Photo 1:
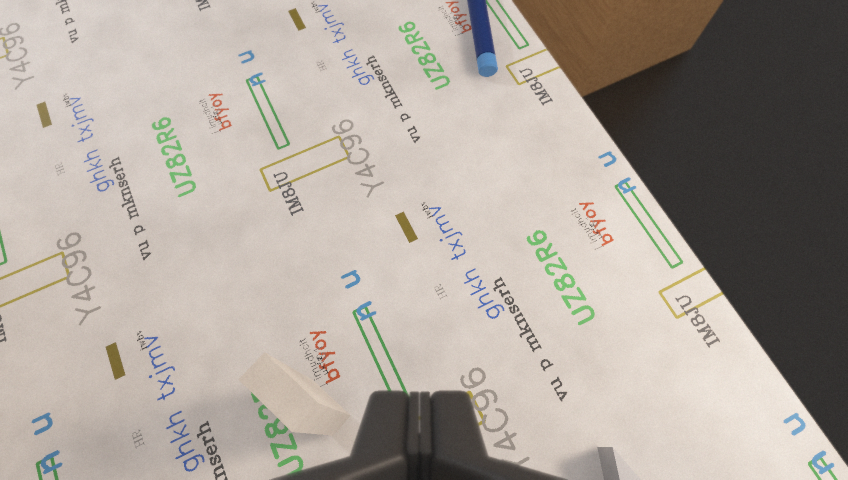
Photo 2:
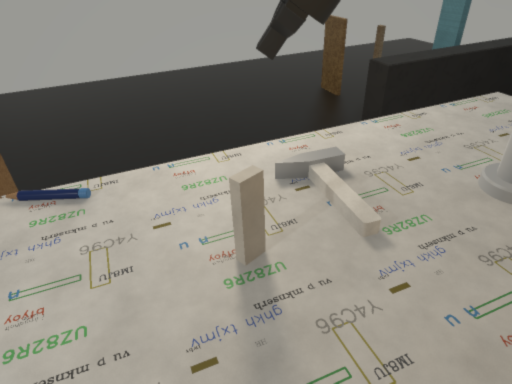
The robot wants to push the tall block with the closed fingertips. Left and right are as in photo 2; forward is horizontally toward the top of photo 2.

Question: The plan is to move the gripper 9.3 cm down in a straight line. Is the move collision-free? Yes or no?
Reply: Yes
